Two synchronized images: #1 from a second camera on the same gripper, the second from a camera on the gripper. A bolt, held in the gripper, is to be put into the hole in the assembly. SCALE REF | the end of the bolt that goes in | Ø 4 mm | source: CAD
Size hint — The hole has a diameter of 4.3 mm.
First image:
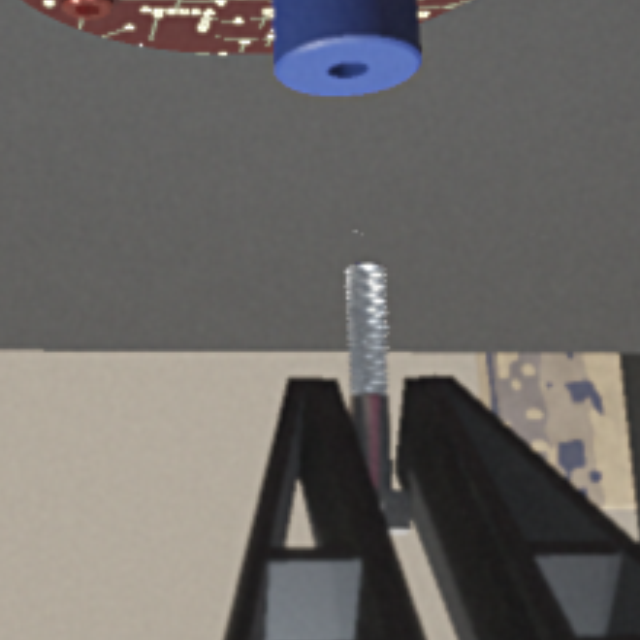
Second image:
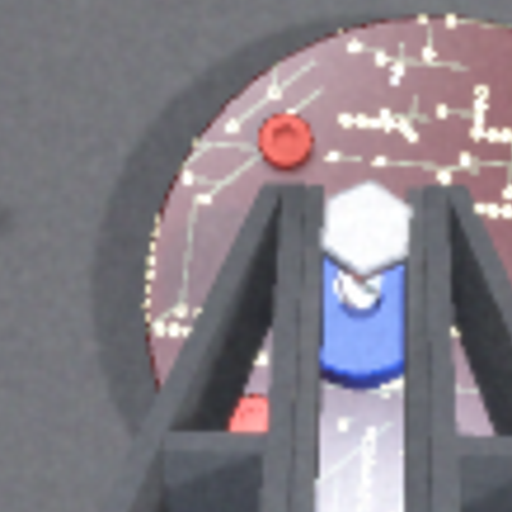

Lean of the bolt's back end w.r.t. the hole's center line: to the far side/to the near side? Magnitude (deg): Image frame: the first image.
Far side, 1°
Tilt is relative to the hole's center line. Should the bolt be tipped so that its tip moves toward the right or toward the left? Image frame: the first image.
Its tip should move toward the left.
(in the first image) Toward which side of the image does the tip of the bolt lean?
Right
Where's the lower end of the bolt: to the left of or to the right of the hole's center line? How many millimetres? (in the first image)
Right, 1 mm
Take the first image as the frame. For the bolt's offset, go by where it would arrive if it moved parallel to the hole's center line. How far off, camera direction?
2 mm too close to the camera.
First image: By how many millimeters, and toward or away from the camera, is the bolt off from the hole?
2 mm toward the camera.
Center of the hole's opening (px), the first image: (347, 70)
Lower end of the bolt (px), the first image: (365, 266)
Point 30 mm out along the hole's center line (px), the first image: (365, 360)
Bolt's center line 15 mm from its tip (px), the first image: (369, 422)
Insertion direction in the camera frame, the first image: [-0.02, -0.97, 0.24]
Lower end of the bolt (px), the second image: (357, 284)
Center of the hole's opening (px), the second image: (360, 298)
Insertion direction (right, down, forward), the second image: [-0.02, 0.16, 0.99]
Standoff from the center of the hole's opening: 21 mm
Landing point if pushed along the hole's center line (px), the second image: (357, 315)
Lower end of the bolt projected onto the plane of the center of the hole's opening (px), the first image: (353, 63)
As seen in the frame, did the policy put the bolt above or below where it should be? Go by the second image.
Below
